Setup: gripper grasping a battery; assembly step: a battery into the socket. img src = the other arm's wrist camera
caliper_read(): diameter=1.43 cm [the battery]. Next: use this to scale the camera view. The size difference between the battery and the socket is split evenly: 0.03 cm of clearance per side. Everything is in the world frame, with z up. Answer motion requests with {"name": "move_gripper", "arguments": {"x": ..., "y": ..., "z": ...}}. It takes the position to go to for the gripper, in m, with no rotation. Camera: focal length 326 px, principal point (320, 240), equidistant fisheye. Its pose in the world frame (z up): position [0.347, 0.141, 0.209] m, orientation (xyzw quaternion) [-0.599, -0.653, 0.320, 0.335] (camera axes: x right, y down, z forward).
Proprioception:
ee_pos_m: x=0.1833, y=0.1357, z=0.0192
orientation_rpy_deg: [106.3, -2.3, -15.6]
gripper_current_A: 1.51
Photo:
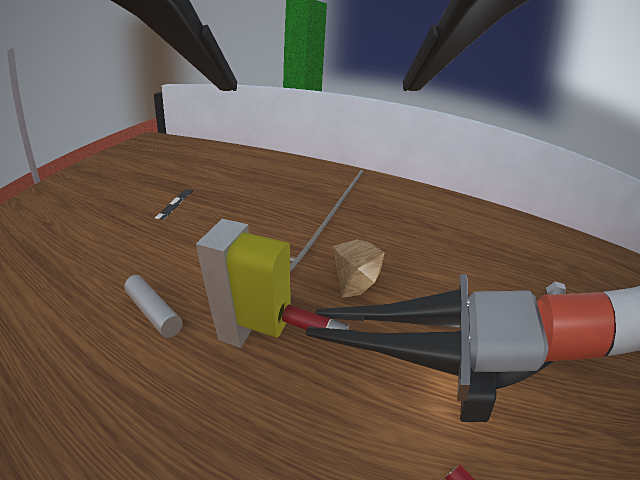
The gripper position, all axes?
x=0.1833, y=0.1357, z=0.0192
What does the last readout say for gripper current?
1.51 A
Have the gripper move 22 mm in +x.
{"name": "move_gripper", "arguments": {"x": 0.2053, "y": 0.1357, "z": 0.0192}}
